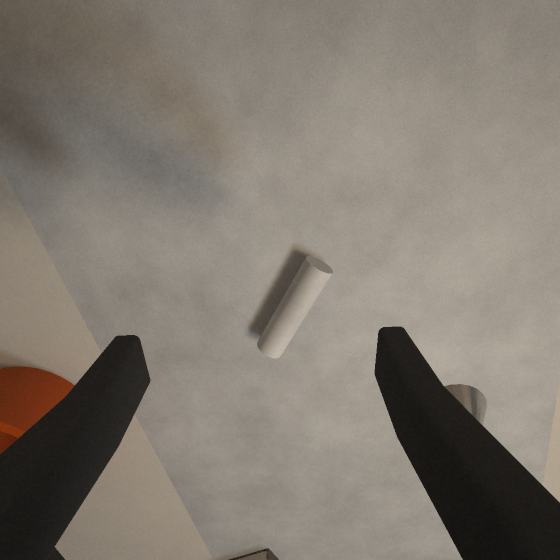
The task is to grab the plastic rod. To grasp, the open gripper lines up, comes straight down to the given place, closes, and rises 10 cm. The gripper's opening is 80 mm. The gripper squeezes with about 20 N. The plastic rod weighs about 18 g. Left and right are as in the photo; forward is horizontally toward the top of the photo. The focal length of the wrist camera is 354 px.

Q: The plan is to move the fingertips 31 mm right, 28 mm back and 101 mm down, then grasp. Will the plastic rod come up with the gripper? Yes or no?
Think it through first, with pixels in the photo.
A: Open fingertips: (254, 294) and (380, 290)
Their height above the table: 10 mm
Way in: clear.
The fingers overlap it by 9 mm from their tips.
Width at the pads: 27 mm
Once gripped, the pads press on it head-on.
Weight: about 18 g
Center of mass: (293, 309), 13 mm horizontally from the middle of where it's gripped
The pads can hold that.
Answer: Yes

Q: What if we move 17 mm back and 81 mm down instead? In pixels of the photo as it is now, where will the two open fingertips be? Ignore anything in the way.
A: (198, 294) and (338, 289)

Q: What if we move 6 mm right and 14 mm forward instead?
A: (156, 325) and (400, 317)

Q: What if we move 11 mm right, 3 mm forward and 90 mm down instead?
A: (218, 255) and (357, 250)

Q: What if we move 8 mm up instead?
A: (137, 375) and (382, 368)

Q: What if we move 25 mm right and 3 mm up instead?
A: (214, 366) and (451, 359)

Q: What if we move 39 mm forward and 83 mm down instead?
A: (188, 196) and (345, 189)

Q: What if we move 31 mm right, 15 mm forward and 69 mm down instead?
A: (248, 248) and (407, 242)
